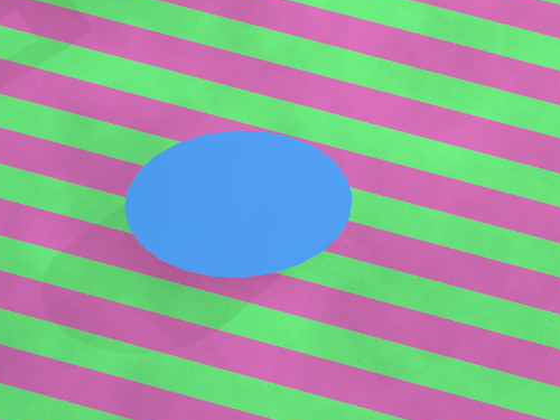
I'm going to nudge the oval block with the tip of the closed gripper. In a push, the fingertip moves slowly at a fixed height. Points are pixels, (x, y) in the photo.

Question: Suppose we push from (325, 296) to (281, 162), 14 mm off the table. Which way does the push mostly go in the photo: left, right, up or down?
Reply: up

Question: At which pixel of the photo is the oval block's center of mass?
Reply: (238, 207)

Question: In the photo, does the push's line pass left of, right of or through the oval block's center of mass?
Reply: Right of it

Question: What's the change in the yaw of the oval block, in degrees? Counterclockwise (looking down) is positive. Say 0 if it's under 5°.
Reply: 44
